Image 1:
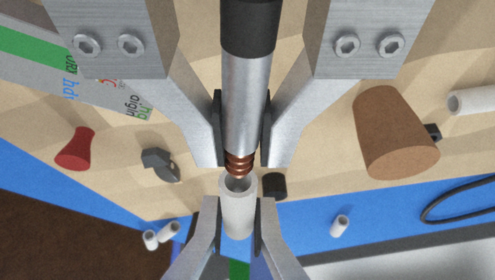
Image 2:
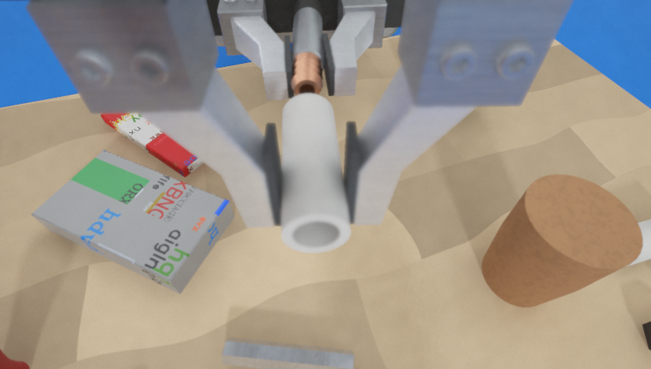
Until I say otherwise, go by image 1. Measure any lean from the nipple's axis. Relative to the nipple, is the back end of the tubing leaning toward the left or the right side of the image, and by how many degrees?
Toward the right side, 2.7 degrees

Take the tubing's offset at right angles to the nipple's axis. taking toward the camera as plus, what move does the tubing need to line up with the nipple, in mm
+1 mm
